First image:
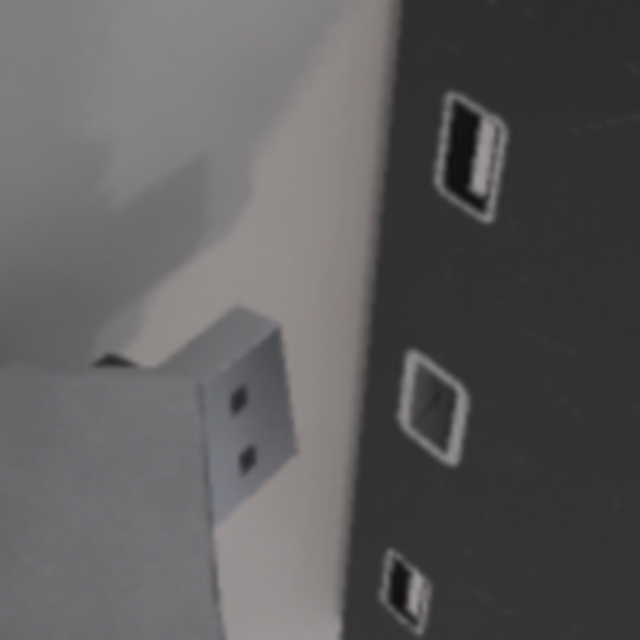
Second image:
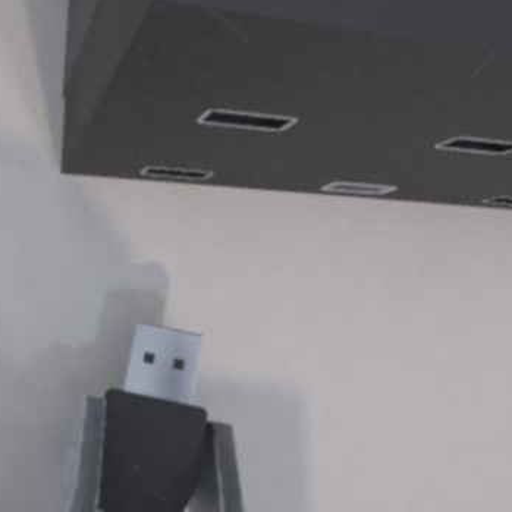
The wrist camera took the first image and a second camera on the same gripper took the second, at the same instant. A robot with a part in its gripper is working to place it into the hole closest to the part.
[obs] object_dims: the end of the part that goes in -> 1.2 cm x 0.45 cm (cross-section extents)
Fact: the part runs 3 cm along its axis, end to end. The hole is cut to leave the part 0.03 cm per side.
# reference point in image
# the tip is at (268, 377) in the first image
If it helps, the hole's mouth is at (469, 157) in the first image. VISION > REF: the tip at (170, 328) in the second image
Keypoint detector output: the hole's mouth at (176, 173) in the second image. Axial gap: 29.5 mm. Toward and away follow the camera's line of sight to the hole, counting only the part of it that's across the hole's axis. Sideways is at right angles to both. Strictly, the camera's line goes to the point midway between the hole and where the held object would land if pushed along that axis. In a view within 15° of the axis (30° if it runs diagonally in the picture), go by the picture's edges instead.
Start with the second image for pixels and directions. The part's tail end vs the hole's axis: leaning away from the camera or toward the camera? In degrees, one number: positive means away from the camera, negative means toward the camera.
-4
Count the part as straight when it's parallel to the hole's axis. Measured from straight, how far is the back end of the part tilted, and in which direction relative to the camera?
4°, toward the camera
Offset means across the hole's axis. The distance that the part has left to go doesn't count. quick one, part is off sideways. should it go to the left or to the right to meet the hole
to the right
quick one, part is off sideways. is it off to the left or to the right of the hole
to the left
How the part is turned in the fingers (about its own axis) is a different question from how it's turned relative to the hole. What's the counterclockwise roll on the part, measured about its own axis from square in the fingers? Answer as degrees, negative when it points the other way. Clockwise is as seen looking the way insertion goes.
+15
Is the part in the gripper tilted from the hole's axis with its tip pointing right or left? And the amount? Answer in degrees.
10 degrees right
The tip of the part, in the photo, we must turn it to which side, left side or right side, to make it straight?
left
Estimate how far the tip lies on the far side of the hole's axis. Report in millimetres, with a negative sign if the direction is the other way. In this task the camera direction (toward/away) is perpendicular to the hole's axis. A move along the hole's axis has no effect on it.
-2
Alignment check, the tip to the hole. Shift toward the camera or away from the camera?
Away
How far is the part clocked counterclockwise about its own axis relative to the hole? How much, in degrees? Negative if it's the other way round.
+19
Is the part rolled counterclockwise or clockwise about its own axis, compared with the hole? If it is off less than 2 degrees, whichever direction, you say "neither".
Counterclockwise
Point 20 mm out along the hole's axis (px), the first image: (326, 297)
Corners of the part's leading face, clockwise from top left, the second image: (137, 321), (203, 334), (203, 336), (139, 323)
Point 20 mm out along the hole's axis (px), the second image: (175, 276)
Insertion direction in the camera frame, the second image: [0.02, -0.97, 0.25]
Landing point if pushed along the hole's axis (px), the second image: (172, 170)
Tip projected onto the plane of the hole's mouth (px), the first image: (491, 159)
